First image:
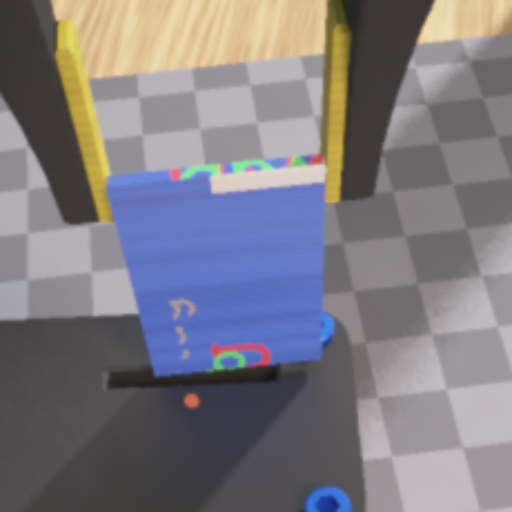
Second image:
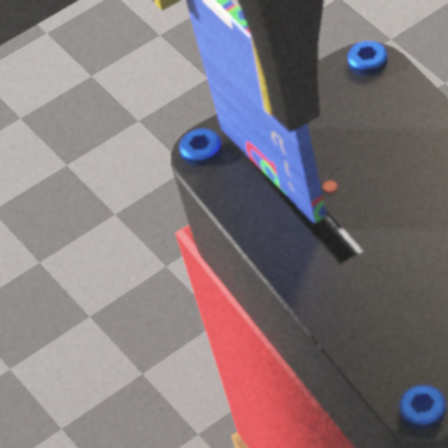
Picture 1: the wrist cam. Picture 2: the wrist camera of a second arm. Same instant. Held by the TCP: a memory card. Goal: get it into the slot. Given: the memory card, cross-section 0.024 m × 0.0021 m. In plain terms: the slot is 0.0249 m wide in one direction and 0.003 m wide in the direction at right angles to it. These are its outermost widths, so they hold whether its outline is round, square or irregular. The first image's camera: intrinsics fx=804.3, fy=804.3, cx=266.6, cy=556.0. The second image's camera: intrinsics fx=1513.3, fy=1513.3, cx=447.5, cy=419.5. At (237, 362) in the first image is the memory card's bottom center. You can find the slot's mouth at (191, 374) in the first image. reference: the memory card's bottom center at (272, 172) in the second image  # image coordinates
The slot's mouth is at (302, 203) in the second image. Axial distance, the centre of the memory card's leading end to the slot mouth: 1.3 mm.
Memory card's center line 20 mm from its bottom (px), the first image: (225, 255)
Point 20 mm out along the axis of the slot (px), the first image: (174, 273)
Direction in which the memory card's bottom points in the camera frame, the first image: [0.04, 0.44, 0.90]
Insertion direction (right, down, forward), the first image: [0.02, 0.42, 0.91]
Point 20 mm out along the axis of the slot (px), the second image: (283, 106)
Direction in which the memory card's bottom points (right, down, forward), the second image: [0.06, 0.51, 0.86]
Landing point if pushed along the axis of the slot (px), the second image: (274, 177)
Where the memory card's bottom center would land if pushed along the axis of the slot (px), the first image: (238, 368)
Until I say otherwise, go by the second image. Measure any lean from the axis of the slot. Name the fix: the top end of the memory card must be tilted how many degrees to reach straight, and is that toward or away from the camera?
1.6 degrees away from the camera
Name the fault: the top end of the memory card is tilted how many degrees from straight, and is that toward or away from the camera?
1.6 degrees toward the camera
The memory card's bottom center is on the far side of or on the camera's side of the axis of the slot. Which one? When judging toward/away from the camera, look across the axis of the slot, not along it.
Far side
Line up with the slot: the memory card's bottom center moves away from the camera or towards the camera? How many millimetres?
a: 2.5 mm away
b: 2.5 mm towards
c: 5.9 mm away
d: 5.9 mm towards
d
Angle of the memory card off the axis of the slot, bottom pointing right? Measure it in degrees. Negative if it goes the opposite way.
1.0
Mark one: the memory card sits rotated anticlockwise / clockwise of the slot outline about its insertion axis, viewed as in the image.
anticlockwise
